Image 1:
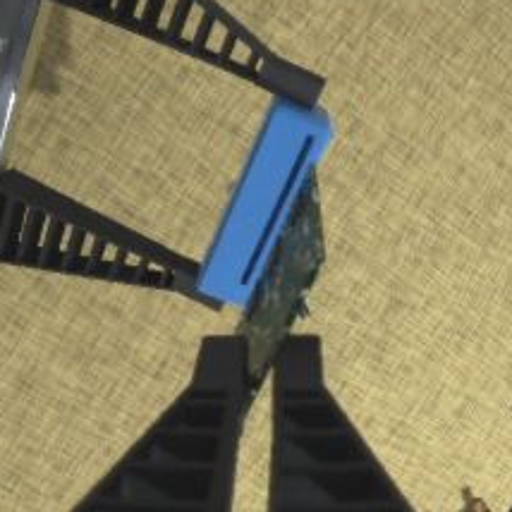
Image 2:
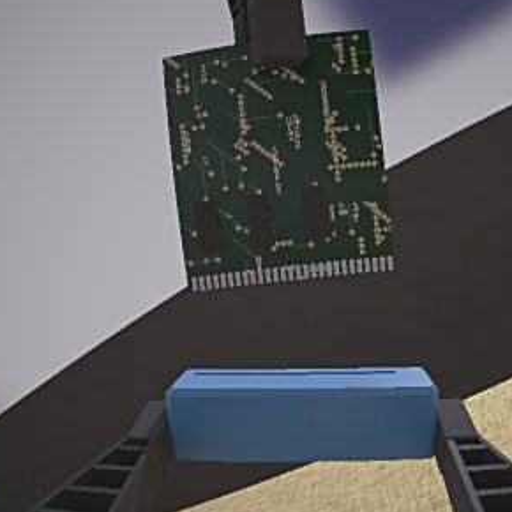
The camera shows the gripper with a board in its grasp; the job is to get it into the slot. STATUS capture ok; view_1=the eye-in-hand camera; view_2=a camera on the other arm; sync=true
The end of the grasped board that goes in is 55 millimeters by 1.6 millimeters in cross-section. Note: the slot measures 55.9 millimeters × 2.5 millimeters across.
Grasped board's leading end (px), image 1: (272, 250)
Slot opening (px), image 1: (275, 213)
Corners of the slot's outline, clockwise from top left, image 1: (307, 134), (315, 137), (246, 285), (239, 283)
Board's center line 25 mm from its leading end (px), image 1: (269, 289)
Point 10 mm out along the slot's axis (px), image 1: (274, 227)
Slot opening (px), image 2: (293, 373)
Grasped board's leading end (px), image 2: (290, 281)
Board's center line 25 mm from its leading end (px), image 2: (279, 186)
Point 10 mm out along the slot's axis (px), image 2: (292, 337)
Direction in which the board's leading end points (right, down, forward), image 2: [0.11, 0.96, 0.24]
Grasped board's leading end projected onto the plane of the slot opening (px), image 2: (292, 373)
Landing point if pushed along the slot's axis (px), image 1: (275, 213)

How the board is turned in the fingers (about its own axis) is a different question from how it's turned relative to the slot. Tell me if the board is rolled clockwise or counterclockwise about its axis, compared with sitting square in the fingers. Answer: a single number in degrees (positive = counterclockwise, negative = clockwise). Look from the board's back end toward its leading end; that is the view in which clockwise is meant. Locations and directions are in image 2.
-24

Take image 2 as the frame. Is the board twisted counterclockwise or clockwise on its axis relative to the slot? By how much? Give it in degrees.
0°

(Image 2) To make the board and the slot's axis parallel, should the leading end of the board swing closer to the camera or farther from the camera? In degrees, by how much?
1° closer

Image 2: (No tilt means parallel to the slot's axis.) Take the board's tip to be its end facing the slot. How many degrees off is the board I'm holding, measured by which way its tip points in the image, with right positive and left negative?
5°
